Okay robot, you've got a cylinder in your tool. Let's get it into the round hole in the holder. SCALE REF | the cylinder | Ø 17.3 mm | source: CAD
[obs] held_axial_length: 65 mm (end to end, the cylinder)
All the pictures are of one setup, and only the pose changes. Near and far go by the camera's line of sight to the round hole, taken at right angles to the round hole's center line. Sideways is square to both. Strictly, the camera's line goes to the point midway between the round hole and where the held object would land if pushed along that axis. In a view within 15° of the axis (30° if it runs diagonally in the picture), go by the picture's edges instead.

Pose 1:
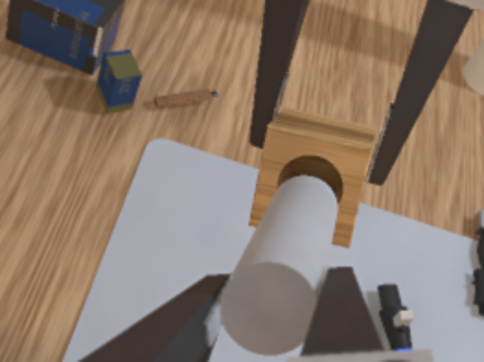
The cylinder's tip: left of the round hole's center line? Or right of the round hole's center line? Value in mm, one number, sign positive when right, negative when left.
+0.9
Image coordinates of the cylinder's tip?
x=304, y=208
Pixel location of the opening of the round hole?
x=310, y=187
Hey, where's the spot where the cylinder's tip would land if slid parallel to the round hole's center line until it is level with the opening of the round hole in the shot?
x=310, y=194

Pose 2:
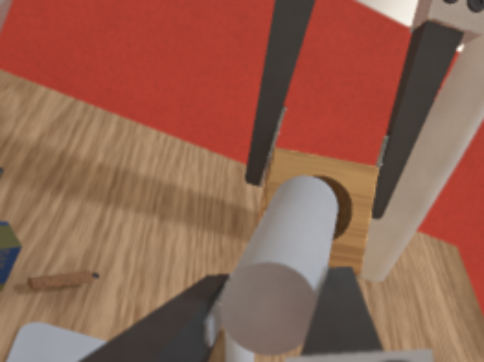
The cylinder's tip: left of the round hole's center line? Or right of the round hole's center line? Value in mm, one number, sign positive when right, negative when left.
-4.4
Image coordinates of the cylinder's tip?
x=304, y=208
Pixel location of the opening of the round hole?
x=318, y=209
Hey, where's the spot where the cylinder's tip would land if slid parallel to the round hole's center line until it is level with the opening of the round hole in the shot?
x=302, y=208

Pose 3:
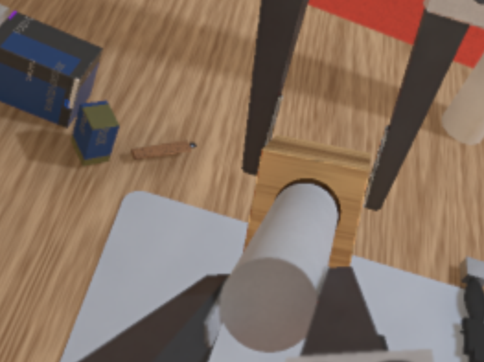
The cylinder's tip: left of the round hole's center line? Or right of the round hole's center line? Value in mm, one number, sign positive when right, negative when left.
-0.1
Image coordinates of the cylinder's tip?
x=304, y=215
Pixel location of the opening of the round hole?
x=306, y=211
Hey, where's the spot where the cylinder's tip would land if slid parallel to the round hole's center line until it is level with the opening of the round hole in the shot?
x=306, y=211

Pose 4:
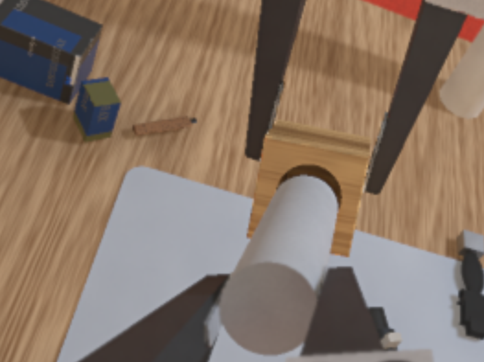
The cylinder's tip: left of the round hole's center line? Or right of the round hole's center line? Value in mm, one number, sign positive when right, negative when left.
0.0
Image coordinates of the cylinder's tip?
x=304, y=208
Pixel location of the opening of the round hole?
x=308, y=196
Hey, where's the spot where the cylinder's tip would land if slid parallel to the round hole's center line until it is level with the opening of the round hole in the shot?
x=308, y=196

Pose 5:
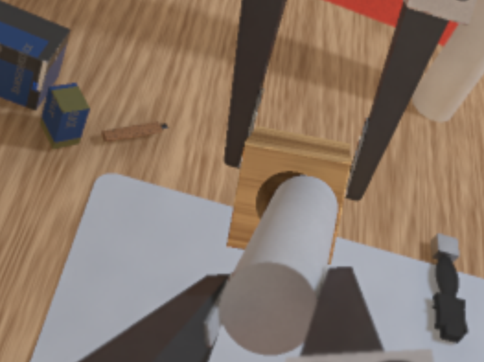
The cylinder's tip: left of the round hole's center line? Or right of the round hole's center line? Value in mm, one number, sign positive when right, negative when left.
+4.1
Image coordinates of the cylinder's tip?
x=304, y=208
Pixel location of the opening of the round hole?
x=289, y=204
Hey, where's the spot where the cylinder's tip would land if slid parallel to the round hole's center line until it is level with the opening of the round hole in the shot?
x=306, y=198

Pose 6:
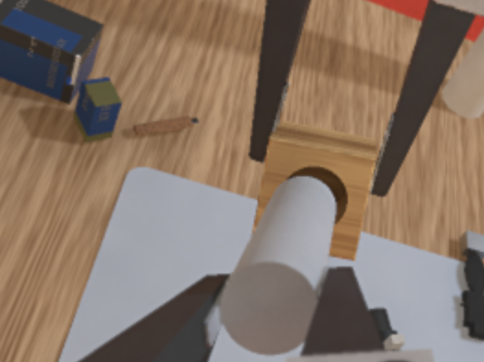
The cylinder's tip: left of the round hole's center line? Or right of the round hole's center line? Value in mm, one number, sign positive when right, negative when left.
-2.0
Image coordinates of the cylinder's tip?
x=302, y=208
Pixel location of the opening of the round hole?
x=313, y=199
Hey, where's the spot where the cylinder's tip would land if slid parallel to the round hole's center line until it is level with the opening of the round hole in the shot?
x=305, y=200

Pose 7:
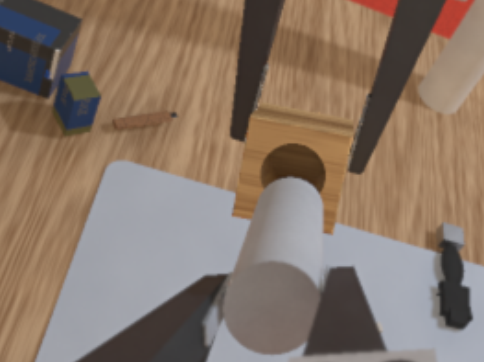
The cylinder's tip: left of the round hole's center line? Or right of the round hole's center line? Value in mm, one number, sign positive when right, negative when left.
+0.5
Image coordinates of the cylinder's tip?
x=290, y=209
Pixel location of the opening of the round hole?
x=293, y=175
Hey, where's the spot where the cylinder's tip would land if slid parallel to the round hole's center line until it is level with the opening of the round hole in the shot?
x=295, y=193

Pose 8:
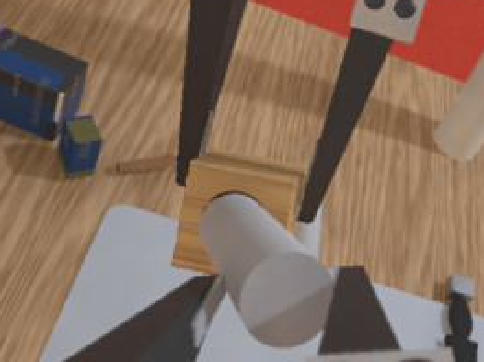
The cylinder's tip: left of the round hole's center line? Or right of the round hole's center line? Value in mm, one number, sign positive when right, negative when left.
+1.9
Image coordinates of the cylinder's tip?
x=233, y=227
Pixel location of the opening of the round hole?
x=233, y=224
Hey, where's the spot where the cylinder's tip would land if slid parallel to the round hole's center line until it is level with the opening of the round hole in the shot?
x=240, y=219
